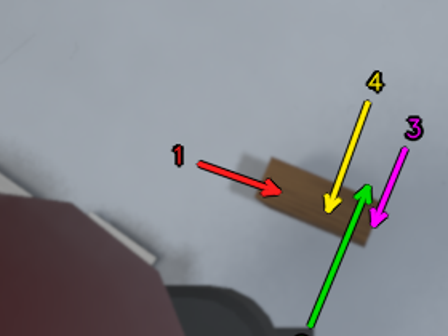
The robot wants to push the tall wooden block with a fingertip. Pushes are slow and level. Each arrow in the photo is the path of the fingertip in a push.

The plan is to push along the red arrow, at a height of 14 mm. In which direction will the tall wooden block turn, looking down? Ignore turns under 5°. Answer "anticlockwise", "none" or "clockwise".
none
